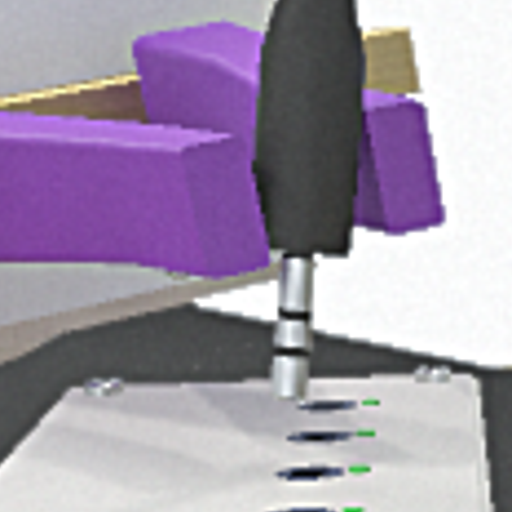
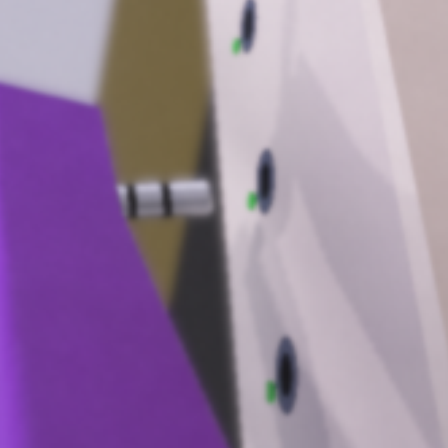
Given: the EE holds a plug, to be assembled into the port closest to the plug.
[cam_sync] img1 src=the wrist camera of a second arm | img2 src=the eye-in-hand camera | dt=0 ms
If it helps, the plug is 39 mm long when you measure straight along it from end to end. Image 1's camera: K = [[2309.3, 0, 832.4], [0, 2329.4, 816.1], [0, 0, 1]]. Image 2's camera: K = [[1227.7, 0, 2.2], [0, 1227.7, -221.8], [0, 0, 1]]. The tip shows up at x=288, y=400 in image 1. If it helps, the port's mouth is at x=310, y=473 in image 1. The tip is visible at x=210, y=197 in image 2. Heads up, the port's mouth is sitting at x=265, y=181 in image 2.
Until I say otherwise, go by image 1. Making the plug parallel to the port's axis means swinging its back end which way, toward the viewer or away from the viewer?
toward
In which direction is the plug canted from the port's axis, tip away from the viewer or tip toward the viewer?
toward
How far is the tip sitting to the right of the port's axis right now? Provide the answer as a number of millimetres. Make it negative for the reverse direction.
-2
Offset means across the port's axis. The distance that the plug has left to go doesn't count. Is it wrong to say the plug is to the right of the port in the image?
Yes
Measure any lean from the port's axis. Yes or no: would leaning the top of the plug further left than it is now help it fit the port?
yes
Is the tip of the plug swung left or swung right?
It's swung left.
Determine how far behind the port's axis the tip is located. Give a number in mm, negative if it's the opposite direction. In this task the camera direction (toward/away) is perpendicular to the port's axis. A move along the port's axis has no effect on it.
4
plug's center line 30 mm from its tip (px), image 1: x=312, y=79
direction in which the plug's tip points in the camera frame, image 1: [-0.13, 0.97, 0.23]
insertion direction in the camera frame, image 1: [0.01, 0.94, 0.34]
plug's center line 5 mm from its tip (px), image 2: x=162, y=200
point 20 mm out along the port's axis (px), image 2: x=78, y=160
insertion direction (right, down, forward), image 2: [0.99, 0.13, 0.06]
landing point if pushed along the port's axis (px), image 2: x=273, y=204
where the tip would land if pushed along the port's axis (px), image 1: x=294, y=467
